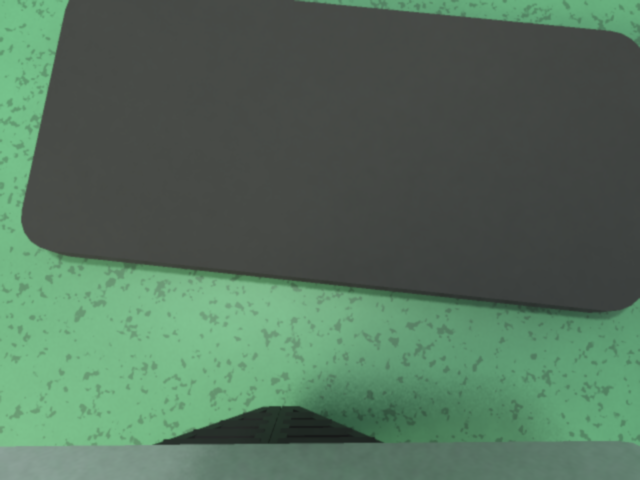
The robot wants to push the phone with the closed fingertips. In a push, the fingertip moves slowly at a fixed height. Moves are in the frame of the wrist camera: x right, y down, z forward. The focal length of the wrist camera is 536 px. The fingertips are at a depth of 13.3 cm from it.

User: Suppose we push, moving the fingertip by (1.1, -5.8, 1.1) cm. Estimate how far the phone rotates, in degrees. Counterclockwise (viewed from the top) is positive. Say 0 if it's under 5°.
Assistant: 0

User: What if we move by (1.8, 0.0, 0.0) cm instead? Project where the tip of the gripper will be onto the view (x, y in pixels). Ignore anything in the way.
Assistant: (354, 433)

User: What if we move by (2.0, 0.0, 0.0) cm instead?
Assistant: (362, 433)
